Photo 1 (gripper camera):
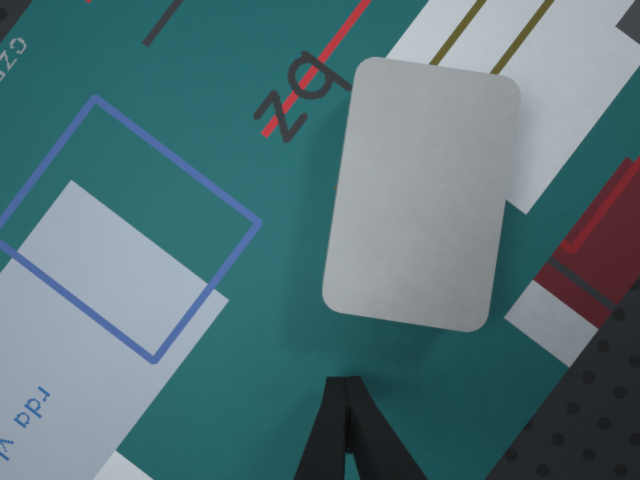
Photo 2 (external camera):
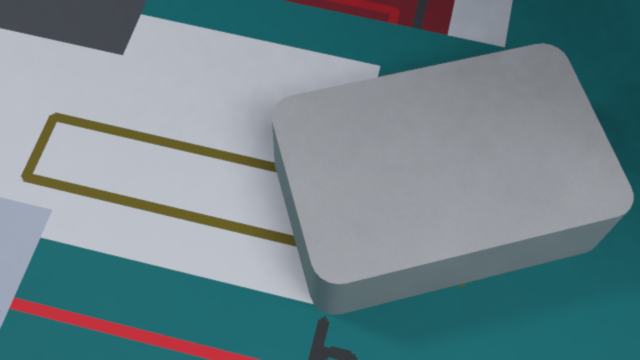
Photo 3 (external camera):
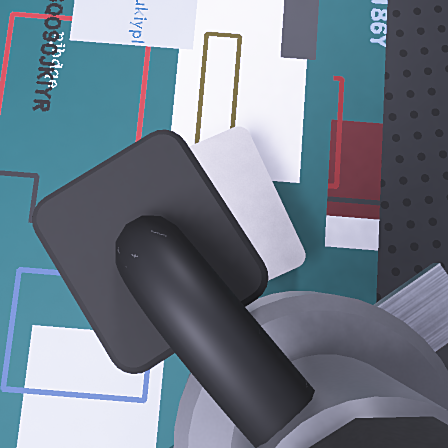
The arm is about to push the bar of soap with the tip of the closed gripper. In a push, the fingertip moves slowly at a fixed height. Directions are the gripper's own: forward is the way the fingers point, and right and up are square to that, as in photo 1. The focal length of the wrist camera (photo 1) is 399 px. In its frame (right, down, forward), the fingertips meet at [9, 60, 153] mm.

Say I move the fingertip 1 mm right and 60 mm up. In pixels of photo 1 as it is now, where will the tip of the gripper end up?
[343, 238]

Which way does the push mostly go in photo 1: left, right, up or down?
up

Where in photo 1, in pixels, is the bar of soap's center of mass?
[412, 198]

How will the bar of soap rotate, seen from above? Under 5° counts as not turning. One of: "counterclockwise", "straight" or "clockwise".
clockwise
